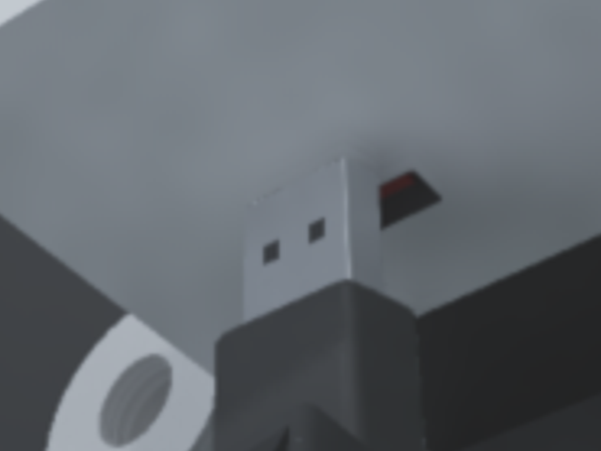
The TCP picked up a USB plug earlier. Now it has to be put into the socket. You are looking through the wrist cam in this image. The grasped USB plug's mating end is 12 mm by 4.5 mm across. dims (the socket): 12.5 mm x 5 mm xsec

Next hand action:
Tilt the USB plug's back end 3° left and 12° toward the camera, pivoting on its tip. Twist it 6° clockwise, as seen from its back end. Shift the USB plug 5.5 mm right and 4.1 mm away from the camera. Then guide it straight in.
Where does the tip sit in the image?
(310, 189)
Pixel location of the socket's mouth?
(372, 212)
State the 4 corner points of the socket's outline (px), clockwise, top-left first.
(300, 224), (413, 168), (445, 199), (332, 253)
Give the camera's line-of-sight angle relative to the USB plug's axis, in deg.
61
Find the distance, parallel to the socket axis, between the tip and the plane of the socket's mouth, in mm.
1.1 mm
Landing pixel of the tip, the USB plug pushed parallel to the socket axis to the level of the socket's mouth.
(310, 180)
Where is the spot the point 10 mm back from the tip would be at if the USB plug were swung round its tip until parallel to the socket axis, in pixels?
(306, 284)
